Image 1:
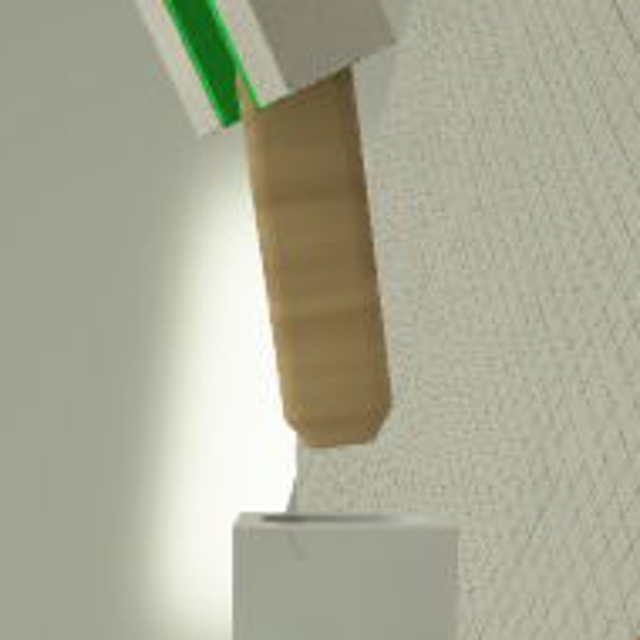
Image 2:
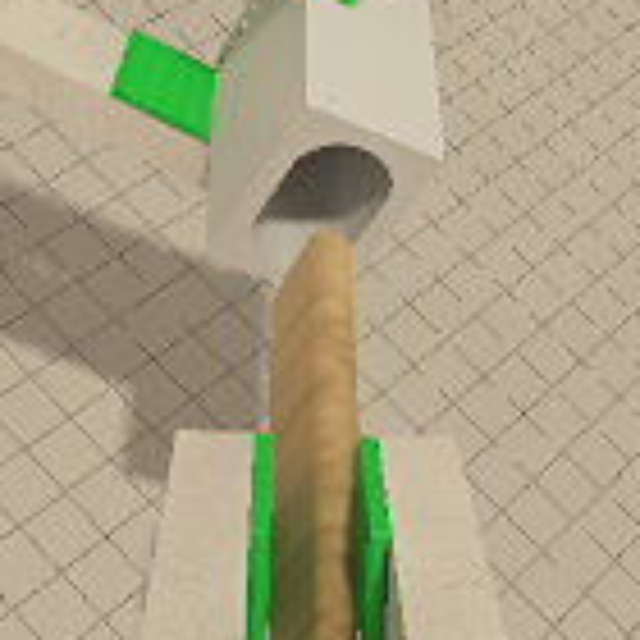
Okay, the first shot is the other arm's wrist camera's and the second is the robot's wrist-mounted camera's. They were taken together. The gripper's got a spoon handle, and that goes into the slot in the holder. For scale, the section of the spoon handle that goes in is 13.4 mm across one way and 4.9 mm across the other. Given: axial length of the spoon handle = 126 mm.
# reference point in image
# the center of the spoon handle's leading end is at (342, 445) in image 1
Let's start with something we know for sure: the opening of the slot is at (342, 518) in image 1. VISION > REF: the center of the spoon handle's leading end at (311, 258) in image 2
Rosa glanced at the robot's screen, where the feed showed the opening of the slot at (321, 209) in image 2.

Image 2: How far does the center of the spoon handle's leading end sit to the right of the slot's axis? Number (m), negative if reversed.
-0.0012
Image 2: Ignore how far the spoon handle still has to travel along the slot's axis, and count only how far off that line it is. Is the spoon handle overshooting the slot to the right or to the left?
left
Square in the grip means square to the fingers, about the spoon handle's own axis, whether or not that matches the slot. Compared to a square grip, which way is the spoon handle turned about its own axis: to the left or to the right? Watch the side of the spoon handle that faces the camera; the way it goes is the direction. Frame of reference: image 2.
right
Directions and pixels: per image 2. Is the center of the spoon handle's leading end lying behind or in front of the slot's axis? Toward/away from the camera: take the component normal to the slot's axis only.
in front
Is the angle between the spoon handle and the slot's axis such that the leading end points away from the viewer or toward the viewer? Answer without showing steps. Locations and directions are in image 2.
away
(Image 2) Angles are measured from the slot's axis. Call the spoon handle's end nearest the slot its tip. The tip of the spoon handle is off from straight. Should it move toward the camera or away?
toward
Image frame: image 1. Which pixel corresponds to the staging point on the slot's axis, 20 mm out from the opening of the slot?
(343, 355)
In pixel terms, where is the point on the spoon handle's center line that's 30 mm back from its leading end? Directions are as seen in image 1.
(309, 190)
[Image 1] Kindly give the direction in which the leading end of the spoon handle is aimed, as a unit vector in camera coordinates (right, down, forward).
[0.14, 0.97, 0.22]
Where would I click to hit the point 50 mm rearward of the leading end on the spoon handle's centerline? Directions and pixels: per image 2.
(312, 582)
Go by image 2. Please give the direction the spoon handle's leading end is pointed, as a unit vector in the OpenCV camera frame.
[0.01, -0.58, 0.82]
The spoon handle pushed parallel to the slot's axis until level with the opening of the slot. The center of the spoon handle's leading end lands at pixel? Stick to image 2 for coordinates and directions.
(310, 204)
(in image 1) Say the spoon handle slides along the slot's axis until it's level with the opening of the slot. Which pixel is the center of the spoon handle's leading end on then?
(342, 519)
